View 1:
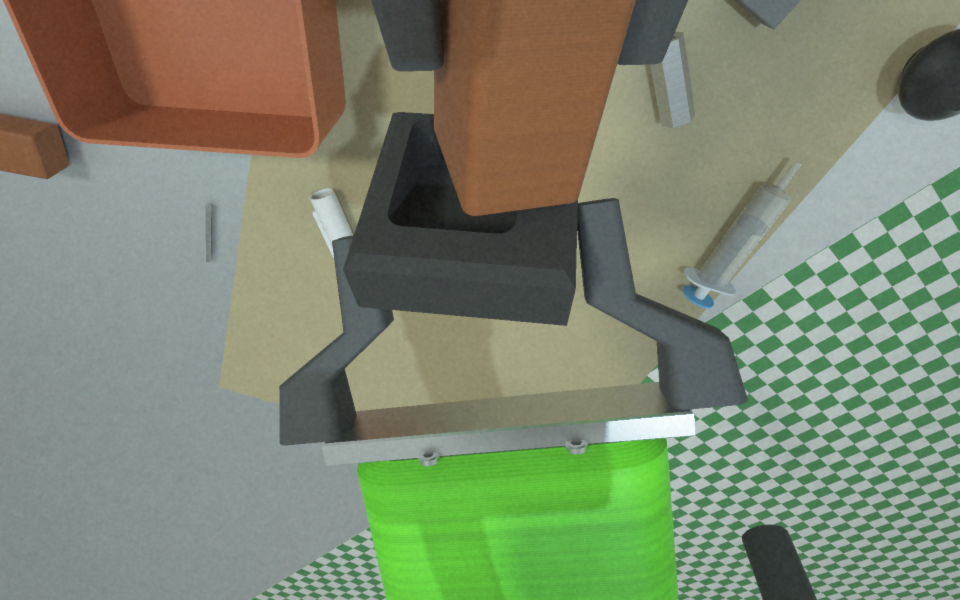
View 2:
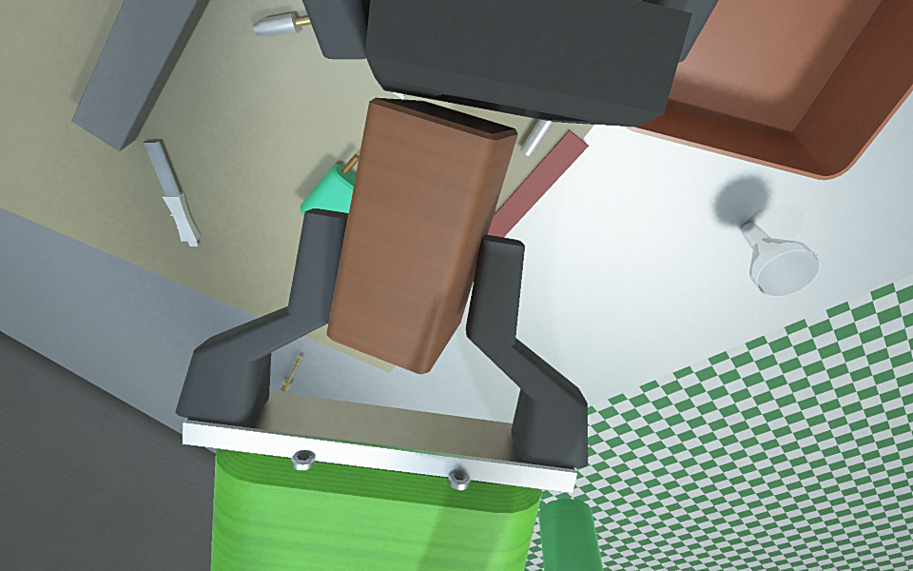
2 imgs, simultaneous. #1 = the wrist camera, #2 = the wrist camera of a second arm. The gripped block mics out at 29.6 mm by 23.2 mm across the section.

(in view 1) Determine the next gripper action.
Swing the gripped block's back end 5 degrees to the left and 5 degrees toward the viewer, pivoting on its tip. Turn it 22 degrees clockwise, as seen from its back end. Move the gripped block 0.0088 m to the left and 0.0009 m away from the viewer. Then push it straight in.
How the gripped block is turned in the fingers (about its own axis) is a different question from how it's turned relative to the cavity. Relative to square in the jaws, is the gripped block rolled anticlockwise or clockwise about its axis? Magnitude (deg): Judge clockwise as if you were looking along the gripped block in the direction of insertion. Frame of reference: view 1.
Anticlockwise, 15 degrees
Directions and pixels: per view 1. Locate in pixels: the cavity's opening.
(460, 171)
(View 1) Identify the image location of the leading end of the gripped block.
(502, 163)
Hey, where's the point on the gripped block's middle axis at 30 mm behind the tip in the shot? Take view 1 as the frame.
(522, 10)
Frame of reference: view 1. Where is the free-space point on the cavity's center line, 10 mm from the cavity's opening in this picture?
(457, 133)
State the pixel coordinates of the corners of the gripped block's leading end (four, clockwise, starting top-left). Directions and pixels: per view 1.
(436, 128), (530, 119), (575, 202), (468, 216)
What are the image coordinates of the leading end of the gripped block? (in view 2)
(452, 114)
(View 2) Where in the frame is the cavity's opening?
(500, 108)
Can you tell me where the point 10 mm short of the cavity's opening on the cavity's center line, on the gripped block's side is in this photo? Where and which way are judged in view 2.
(490, 161)
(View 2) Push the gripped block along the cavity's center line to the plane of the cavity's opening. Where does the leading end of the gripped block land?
(455, 100)
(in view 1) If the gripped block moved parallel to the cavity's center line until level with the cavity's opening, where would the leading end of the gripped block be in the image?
(502, 173)
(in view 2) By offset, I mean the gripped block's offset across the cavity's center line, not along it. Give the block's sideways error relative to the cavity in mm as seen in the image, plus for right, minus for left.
-8.8 mm
